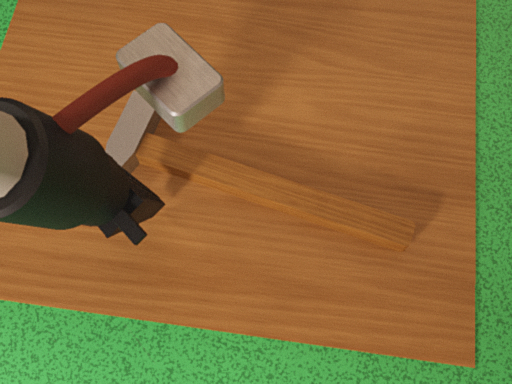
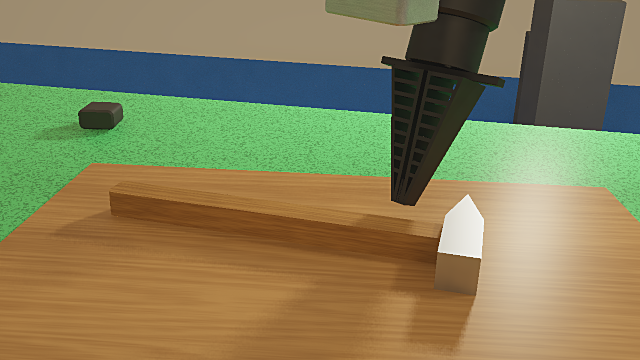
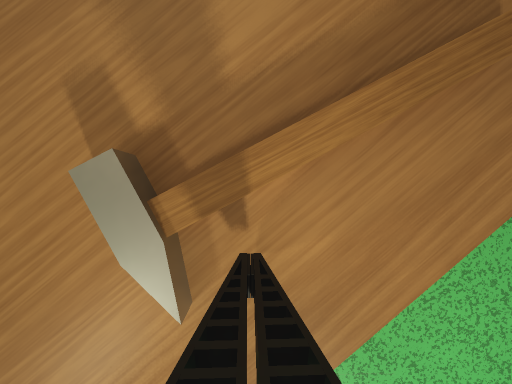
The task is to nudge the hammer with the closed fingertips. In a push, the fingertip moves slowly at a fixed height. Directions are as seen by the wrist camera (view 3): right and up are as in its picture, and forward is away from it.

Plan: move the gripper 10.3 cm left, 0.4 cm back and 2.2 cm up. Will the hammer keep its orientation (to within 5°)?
No

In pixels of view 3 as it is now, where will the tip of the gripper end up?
(74, 229)
